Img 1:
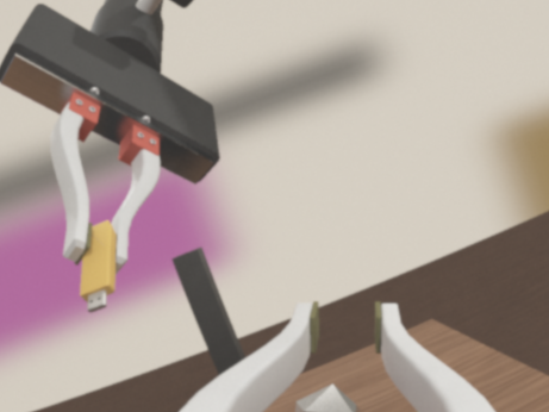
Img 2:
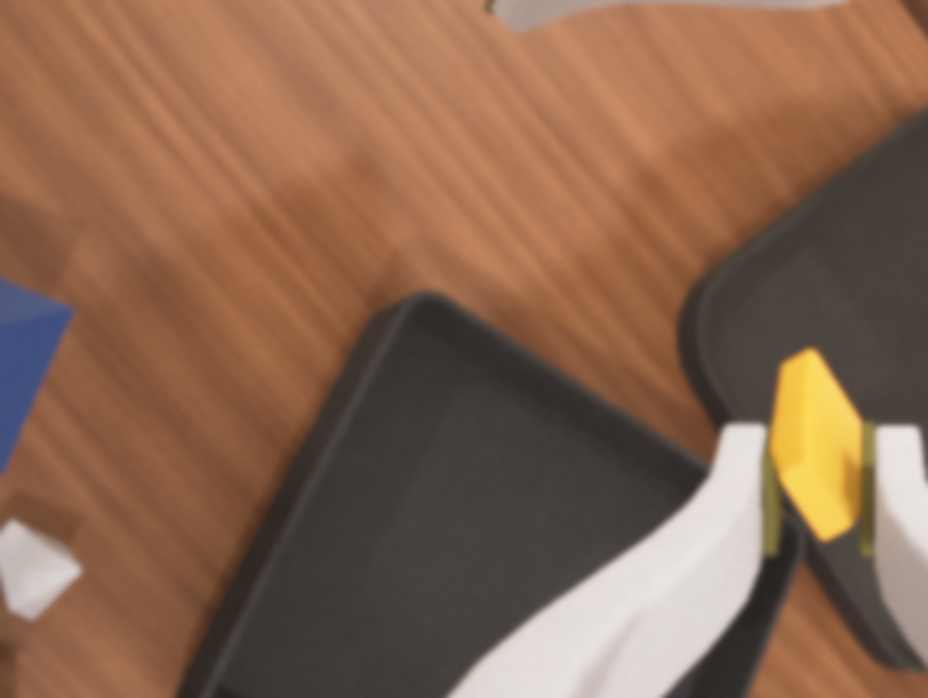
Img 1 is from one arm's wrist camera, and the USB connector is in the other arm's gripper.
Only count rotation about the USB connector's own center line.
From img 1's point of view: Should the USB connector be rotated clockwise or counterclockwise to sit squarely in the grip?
counterclockwise

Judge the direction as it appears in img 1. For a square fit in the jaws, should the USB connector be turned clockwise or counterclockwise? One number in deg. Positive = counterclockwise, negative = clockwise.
31

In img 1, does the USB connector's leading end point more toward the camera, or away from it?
toward

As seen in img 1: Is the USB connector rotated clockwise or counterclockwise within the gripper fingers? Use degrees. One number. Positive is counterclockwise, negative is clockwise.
-31

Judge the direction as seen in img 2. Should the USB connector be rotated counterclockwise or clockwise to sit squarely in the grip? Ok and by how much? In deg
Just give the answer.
31 deg clockwise
